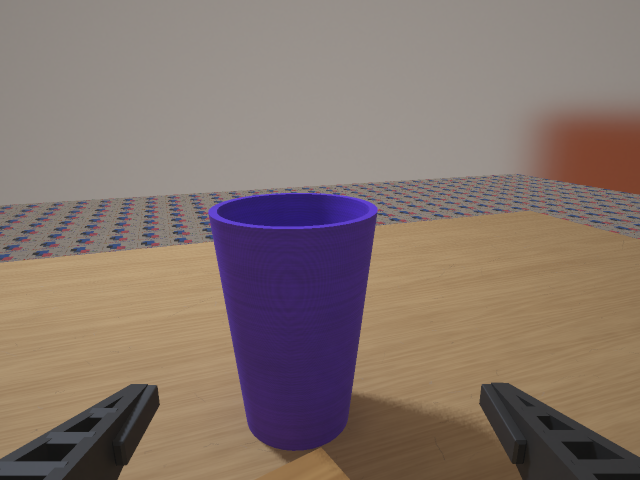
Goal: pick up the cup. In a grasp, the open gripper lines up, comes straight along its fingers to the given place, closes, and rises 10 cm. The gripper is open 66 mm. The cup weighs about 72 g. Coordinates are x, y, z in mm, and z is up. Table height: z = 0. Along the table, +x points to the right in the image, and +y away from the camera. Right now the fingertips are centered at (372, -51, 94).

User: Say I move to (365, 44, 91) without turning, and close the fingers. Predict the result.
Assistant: A finger hits the cup on the way in.
